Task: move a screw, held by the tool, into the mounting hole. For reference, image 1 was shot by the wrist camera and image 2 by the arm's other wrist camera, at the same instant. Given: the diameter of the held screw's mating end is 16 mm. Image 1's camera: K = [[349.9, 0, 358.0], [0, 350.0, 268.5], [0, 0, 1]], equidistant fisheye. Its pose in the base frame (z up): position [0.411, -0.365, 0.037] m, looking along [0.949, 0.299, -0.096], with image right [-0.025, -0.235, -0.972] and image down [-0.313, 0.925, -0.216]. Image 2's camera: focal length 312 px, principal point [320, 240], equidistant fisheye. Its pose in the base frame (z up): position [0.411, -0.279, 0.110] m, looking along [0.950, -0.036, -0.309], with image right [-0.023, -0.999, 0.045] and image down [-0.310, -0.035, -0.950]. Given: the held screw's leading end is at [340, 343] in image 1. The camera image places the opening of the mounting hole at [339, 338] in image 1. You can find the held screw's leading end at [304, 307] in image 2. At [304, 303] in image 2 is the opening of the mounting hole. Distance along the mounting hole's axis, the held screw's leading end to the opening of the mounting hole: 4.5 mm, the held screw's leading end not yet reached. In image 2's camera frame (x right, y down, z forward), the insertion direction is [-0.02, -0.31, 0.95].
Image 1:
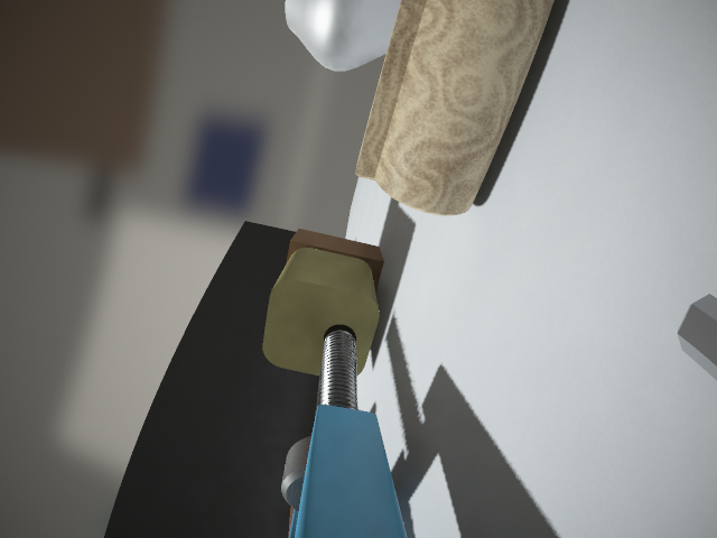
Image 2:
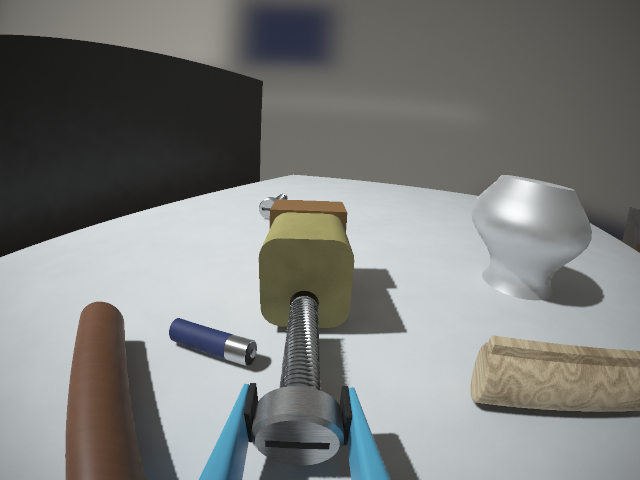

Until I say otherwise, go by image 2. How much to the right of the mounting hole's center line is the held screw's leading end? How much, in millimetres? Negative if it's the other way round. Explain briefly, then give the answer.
Tip at [304, 307], mounting hole at [304, 303]
Gap along the axis ≈ 4.5 mm
Pushed straight in, it lands at [304, 303]
Its miss has a component of 0.0 px right
Scale that way ≈ 1.75 px/mm
Offset = 0.0 / 1.75 = 0.0 mm
So: 0.0
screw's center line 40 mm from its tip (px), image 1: [337, 393]
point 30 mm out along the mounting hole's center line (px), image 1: [338, 372]
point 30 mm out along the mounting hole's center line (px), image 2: [303, 333]
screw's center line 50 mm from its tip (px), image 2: [300, 366]
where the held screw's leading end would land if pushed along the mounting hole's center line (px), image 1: [340, 338]
